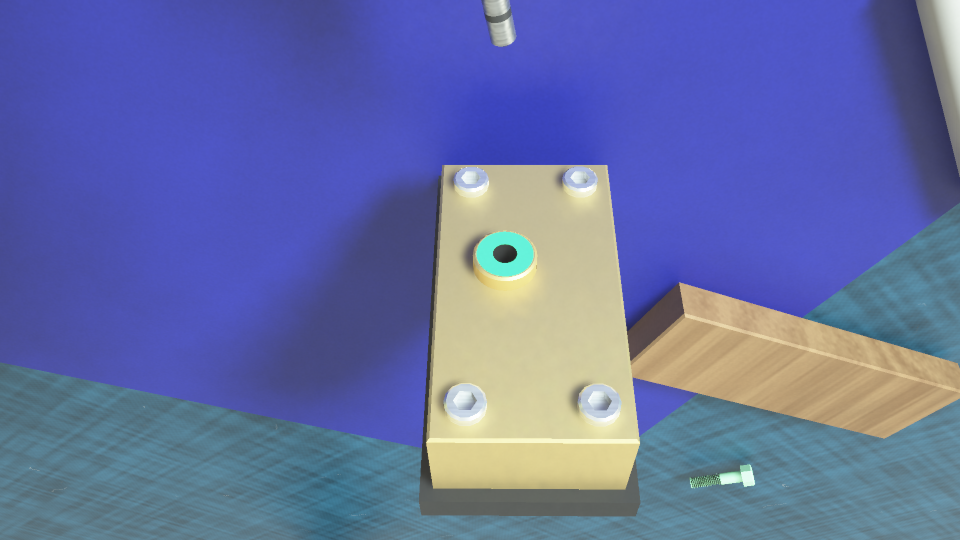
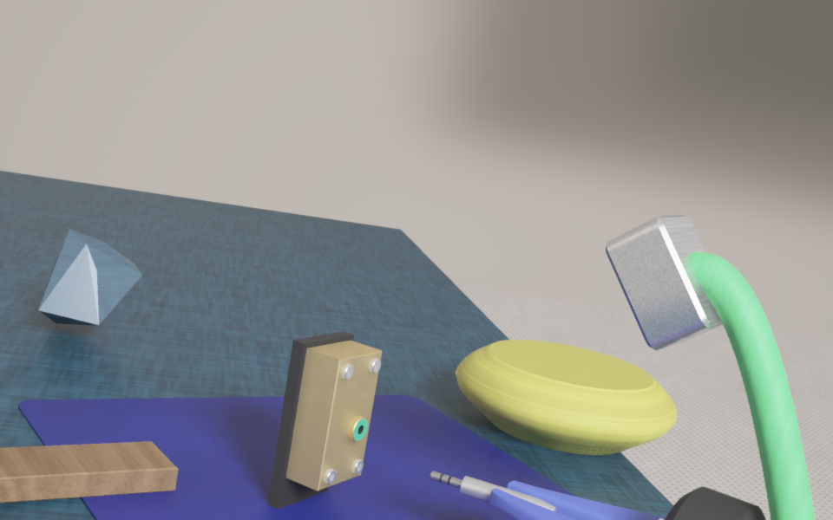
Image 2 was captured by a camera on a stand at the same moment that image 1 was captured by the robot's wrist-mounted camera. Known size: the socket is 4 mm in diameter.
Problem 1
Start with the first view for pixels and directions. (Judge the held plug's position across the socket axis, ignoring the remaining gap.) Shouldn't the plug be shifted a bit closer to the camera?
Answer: Yes
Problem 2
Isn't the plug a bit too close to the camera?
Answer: No
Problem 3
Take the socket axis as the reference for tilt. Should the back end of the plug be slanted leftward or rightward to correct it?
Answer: It should be slanted rightward.
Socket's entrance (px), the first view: (505, 253)
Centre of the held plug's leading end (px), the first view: (504, 41)
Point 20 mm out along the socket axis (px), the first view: (506, 166)
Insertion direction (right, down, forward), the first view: [0.01, 0.61, 0.79]
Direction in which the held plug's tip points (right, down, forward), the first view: [0.20, 0.60, 0.77]
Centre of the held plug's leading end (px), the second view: (431, 474)
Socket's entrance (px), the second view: (360, 429)
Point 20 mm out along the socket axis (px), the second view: (400, 444)
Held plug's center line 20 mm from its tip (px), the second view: (477, 489)
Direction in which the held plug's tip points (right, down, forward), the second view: [-0.91, -0.22, 0.34]
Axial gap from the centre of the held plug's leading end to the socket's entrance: 36 mm
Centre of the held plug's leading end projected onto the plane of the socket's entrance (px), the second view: (358, 446)
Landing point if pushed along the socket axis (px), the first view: (502, 219)
